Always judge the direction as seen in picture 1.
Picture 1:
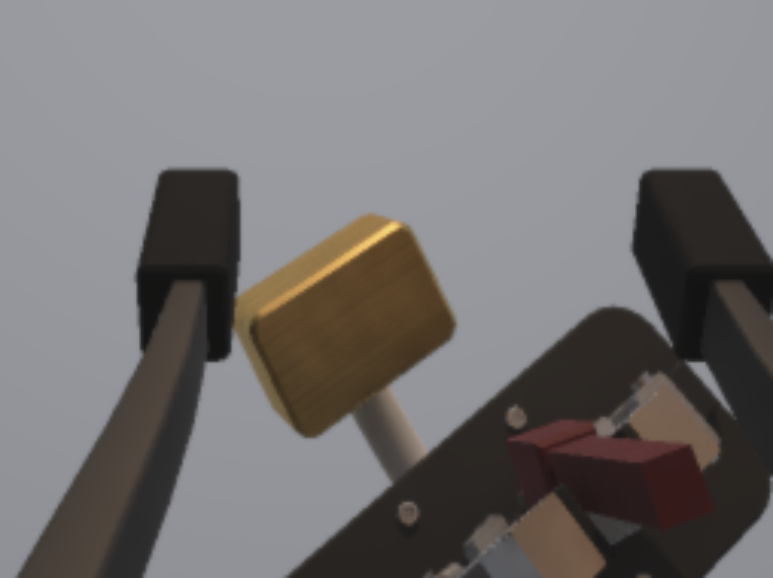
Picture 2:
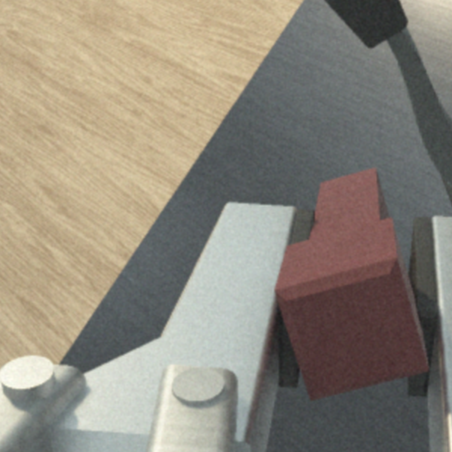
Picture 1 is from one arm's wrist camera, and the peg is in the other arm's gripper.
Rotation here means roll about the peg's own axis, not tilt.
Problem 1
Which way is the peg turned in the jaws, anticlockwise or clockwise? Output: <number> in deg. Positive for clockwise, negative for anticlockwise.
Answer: 19
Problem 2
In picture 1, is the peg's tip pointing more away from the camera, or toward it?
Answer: toward
